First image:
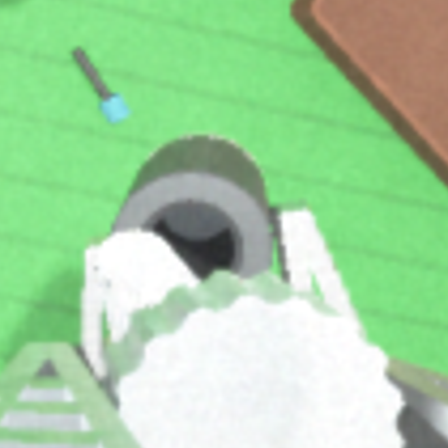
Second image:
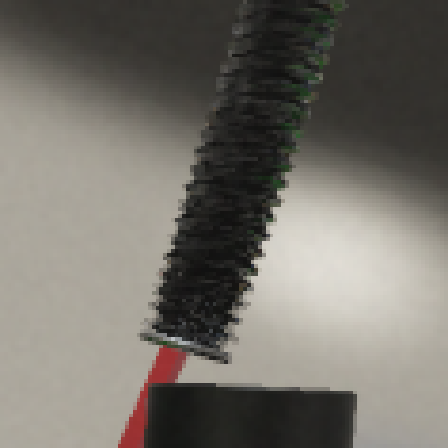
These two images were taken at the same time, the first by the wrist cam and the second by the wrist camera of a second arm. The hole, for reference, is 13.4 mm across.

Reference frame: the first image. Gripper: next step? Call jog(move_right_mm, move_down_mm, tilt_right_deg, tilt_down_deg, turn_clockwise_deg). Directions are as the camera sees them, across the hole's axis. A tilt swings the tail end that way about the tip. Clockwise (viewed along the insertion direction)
jog(8.3, -2.0, -14, 0, 0)
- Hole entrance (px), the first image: (189, 251)
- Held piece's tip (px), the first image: (131, 267)
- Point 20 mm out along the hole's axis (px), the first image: (184, 281)
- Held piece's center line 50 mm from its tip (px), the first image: (203, 367)
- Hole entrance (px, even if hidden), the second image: (250, 387)
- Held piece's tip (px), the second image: (183, 351)
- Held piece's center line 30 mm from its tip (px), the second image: (261, 102)
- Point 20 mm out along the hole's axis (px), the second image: (263, 219)
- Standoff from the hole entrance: 4 mm
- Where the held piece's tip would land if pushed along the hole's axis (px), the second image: (181, 383)
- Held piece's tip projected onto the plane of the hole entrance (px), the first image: (133, 262)

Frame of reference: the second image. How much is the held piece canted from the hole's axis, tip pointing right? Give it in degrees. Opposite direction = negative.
-14

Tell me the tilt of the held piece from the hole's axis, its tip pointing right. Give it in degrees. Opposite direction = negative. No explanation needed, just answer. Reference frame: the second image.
-14
